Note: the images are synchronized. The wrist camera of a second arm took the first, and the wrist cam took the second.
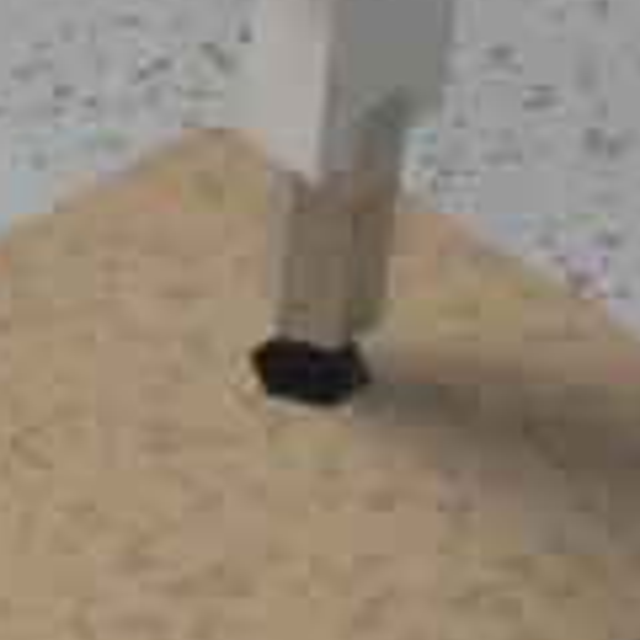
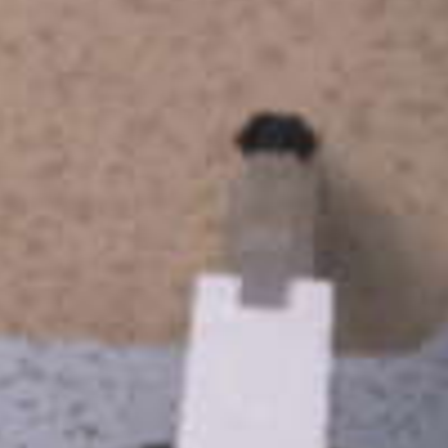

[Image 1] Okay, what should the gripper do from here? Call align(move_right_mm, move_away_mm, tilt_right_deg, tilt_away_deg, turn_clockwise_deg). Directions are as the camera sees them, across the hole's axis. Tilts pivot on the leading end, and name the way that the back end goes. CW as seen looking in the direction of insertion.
align(-0.1, 0.1, 0, 0, 0)
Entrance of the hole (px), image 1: (310, 367)
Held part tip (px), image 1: (319, 311)
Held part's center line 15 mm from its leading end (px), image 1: (346, 85)
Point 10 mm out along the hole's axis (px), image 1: (328, 222)
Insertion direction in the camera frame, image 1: [0.04, 0.79, 0.61]
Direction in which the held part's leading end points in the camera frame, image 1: [0.05, 0.79, 0.61]
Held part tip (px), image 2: (274, 179)
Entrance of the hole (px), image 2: (277, 142)
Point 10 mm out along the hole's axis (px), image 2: (269, 235)
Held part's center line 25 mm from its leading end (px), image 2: (252, 442)
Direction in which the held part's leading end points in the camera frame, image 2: [0.00, -0.63, 0.78]
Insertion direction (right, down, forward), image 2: [0.00, -0.63, 0.78]
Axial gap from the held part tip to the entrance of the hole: 0.0040 m
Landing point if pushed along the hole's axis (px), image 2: (277, 143)
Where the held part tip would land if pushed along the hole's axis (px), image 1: (312, 368)
